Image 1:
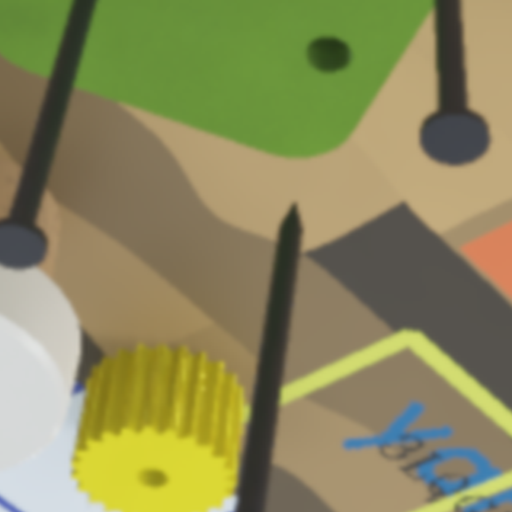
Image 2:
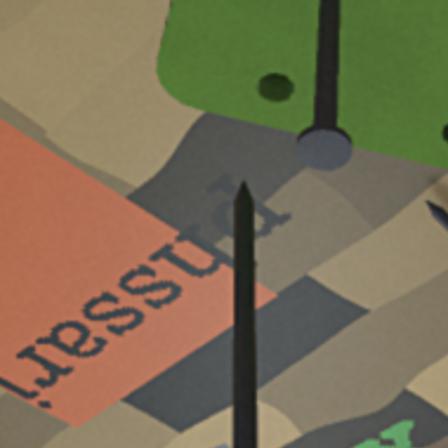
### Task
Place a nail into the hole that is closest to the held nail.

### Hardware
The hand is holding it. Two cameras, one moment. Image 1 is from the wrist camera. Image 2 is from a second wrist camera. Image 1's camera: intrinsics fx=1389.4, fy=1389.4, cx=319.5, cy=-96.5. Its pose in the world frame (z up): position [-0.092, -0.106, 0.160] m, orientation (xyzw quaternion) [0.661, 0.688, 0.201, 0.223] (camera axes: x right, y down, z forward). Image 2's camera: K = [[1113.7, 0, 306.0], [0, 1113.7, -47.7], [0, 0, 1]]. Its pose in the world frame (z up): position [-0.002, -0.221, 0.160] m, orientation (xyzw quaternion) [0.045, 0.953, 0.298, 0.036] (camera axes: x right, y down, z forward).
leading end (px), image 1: (294, 203)
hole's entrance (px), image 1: (328, 55)
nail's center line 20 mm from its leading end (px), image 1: (274, 341)
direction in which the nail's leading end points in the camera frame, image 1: [0.08, -0.49, 0.87]
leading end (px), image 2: (243, 181)
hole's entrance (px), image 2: (275, 88)
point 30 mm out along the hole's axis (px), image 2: (260, 240)
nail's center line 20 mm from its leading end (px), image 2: (244, 296)
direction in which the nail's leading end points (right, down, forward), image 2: [-0.05, -0.52, 0.85]
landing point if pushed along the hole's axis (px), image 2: (256, 75)
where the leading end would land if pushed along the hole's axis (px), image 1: (304, 70)

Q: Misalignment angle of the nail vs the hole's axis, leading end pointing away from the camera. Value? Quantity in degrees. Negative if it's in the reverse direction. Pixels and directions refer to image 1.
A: 6

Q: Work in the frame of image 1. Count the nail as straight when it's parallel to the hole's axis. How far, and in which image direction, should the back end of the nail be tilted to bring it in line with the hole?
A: 3° to the right

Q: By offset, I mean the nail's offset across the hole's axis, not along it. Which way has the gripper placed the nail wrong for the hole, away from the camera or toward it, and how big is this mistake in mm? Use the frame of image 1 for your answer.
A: Away from the camera, 2.7 mm.

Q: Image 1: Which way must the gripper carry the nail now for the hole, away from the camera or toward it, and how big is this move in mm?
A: Toward the camera, 2.7 mm.

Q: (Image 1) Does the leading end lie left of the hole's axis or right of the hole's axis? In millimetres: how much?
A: 2.7 mm left

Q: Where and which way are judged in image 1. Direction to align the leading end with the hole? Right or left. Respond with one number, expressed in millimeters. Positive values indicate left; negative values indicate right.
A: -2.7

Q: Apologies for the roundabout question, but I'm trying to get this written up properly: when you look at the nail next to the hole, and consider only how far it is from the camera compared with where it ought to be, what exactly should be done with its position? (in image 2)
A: Move it farther from the camera
